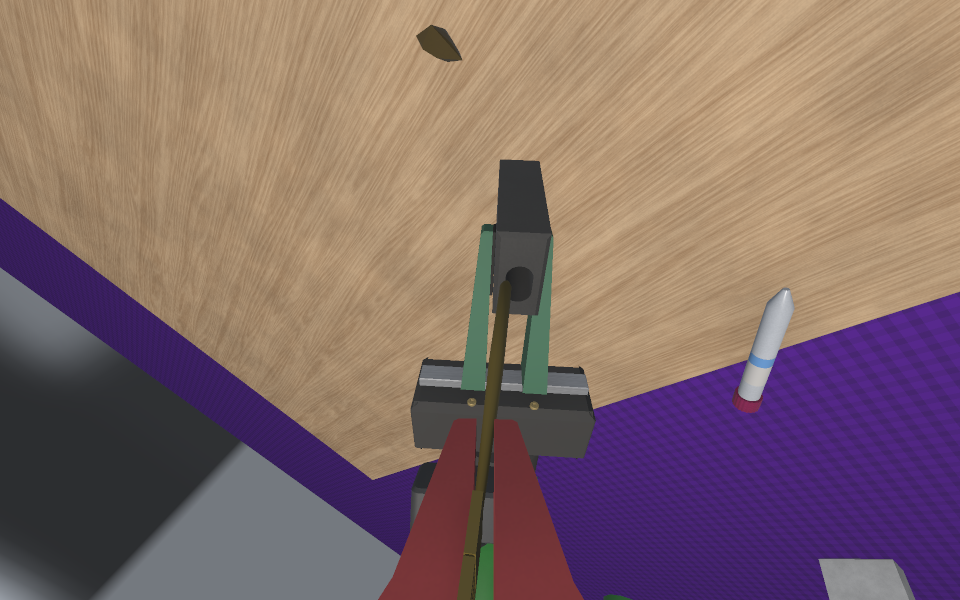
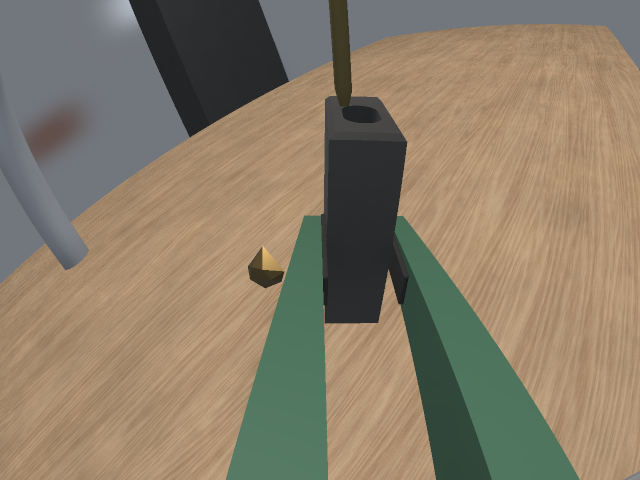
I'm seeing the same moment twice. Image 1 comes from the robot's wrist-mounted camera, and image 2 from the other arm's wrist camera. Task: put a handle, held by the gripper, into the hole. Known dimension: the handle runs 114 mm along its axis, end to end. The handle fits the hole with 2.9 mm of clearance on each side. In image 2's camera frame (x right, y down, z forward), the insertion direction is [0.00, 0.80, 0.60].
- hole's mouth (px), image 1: (518, 284)
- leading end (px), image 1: (506, 287)
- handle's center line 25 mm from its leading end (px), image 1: (499, 335)
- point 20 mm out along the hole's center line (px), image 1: (520, 323)
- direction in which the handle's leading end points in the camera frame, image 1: [0.13, -0.61, 0.78]
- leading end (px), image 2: (343, 104)
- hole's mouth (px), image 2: (360, 113)
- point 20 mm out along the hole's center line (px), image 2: (364, 38)
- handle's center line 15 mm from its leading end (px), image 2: (340, 47)
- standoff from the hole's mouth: 0.0024 m
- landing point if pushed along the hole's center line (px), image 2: (343, 112)
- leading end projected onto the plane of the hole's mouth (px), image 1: (506, 283)

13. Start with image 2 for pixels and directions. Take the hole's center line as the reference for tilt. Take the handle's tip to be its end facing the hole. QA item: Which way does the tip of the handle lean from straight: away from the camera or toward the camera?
The tip leans 2° toward the camera.

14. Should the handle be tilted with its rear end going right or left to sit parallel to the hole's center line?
right

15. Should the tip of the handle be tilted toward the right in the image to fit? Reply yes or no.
no

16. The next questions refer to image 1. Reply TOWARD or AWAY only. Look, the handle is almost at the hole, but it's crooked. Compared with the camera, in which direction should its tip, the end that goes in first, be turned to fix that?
TOWARD

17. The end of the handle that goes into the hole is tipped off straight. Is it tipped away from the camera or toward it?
away

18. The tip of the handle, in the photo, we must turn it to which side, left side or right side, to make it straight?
left

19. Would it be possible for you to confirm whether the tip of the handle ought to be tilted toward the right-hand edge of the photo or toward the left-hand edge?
It ought to be tilted toward the left-hand edge.
